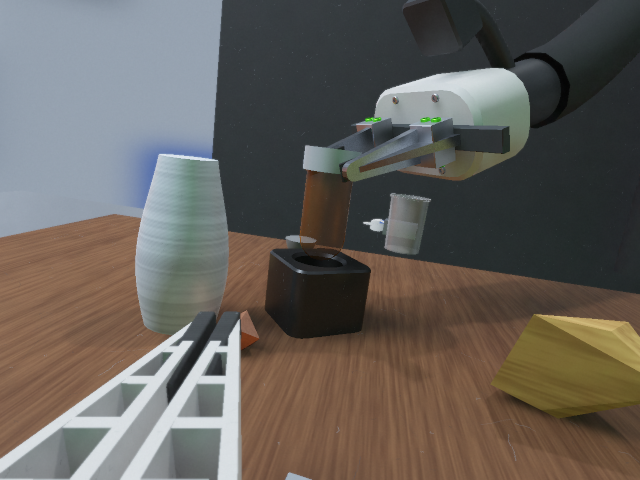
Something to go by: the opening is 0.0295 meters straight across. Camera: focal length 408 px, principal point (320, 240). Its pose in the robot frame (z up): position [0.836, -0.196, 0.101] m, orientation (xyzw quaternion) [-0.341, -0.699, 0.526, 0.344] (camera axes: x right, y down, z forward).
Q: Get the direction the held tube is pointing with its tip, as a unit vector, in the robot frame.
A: [0.00, 0.00, -1.00]
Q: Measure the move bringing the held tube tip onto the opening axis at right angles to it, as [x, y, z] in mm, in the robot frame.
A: [-2.3, -1.4, 0.0]
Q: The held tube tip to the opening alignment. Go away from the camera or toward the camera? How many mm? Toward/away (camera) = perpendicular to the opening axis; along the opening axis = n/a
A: Can't tell exactly from this view: somewhere between 2 mm toward and 8 mm away. I'd look again from closer, or from another side.
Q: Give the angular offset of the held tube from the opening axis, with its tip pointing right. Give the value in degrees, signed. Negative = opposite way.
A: -0.1
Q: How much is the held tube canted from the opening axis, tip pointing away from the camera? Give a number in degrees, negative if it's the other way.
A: 0.1
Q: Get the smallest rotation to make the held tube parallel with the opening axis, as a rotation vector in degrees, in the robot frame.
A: [0, 0, 0]
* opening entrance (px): (319, 259)
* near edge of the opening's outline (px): (318, 265)
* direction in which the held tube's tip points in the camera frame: [-0.12, 0.97, 0.21]
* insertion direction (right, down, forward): [-0.12, 0.97, 0.21]
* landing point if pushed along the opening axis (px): (319, 260)
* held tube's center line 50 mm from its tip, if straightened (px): (330, 174)
